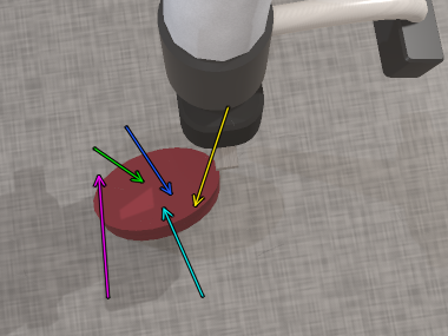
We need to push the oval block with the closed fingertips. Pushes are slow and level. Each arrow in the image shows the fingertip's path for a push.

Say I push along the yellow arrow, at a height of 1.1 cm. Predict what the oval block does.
It slides, and turns clockwise by about 30° (seen from above).
